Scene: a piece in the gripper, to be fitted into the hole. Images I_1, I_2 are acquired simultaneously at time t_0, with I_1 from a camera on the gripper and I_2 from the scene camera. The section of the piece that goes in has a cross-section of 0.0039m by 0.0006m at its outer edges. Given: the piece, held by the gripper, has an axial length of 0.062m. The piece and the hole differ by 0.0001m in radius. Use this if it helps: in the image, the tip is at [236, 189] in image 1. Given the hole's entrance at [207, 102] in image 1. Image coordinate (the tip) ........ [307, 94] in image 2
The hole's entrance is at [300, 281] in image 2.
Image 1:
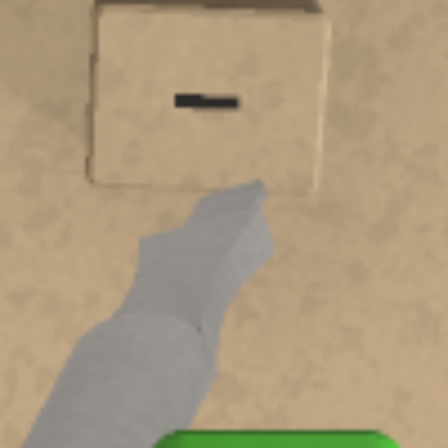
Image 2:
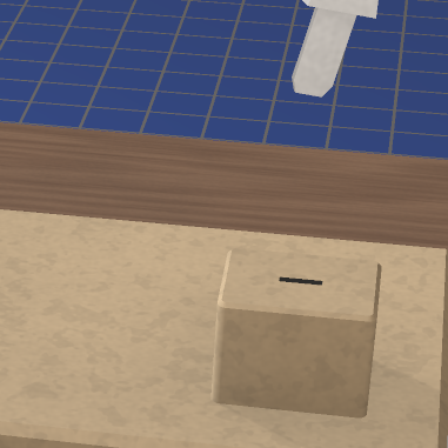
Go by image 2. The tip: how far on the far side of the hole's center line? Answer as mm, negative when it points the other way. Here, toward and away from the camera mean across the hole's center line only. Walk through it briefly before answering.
Tip at [307, 94], hole at [300, 281]
Gap along the axis ≈ 18.9 mm
Pushed straight in, it lands at [292, 272]
Its miss has a component of 7.5 px farther from the camera
Scale that way ≈ 5.06 px/mm
Offset = 7.5 / 5.06 = 1.5 mm
Answer: 1.5

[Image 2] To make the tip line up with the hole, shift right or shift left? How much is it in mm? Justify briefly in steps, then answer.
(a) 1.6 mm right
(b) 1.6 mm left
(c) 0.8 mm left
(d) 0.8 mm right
Tip at [307, 94], hole at [300, 281]
Gap along the axis ≈ 18.9 mm
Pushed straight in, it lands at [292, 272]
Its miss has a component of 8.6 px left
Scale that way ≈ 10.61 px/mm
Offset = 8.6 / 10.61 = 0.8 mm
Answer: d

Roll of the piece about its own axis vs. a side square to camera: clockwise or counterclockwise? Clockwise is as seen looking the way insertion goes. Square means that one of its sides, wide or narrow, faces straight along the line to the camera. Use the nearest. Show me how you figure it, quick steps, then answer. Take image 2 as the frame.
Across its tip, its midline runs from [294, 91] to [321, 96]
Square to the camera, that would run from [294, 89] to [321, 98]
So it's rolled about 25° counterclockwise
Answer: Counterclockwise

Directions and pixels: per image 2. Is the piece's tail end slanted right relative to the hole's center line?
Yes

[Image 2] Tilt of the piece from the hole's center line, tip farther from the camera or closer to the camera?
Closer

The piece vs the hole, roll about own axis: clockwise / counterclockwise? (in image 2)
Counterclockwise

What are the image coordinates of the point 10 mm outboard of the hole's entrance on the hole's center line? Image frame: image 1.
[215, 132]

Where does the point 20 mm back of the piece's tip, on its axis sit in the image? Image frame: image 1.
[161, 330]

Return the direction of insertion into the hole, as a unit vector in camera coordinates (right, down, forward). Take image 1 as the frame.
[0.02, -0.31, 0.95]

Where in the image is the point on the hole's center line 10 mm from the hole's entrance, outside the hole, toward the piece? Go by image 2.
[308, 187]

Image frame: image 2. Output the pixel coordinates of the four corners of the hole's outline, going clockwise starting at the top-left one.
[279, 276], [322, 280], [322, 285], [278, 281]

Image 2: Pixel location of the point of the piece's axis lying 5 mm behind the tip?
[325, 43]

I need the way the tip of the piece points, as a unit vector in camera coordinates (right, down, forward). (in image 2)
[-0.23, 0.88, 0.42]

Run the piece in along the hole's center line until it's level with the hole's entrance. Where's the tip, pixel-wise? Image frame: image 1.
[219, 125]

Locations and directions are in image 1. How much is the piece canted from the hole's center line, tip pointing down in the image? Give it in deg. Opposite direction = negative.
-8

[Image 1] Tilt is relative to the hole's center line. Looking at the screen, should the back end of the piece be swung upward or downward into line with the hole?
upward
